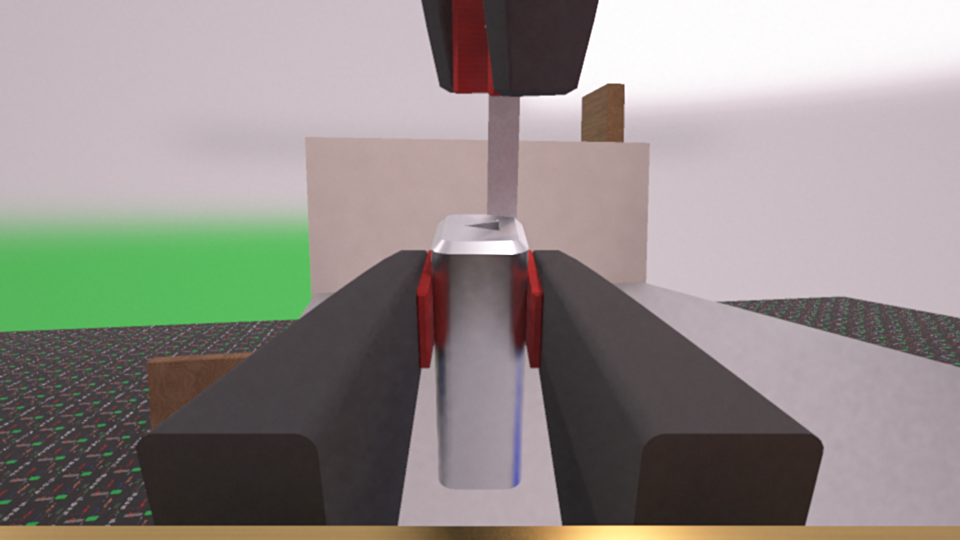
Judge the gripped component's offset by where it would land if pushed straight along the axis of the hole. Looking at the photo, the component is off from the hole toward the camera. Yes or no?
No

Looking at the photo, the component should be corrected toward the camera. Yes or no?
Yes

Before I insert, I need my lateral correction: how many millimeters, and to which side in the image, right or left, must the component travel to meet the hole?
4.0 mm, left

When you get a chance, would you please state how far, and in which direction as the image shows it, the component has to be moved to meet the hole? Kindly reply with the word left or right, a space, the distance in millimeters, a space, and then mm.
left 4.0 mm

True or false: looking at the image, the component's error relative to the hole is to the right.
True
